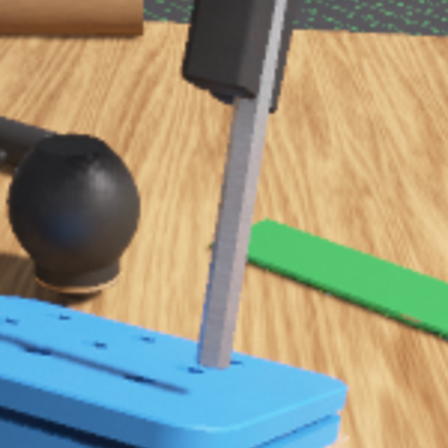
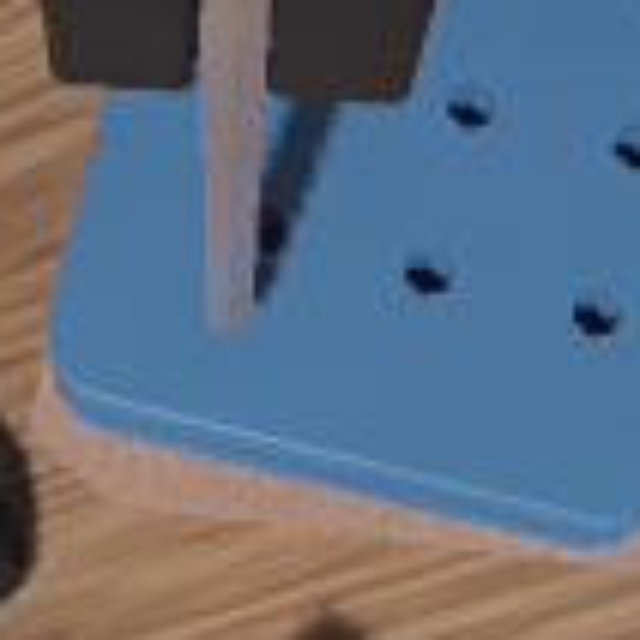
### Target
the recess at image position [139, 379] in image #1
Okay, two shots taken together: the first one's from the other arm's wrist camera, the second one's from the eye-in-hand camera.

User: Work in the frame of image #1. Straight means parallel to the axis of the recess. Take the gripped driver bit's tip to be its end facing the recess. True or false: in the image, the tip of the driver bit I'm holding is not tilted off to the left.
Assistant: True
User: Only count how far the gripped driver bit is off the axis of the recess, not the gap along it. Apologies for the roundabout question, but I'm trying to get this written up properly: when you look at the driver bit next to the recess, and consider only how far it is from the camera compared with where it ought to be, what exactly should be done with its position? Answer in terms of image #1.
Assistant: Move it farther from the camera
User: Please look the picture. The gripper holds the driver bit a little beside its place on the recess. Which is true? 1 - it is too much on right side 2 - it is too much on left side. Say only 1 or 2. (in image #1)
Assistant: 1
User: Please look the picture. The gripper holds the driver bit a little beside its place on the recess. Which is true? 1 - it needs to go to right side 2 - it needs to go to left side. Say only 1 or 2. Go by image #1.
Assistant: 2
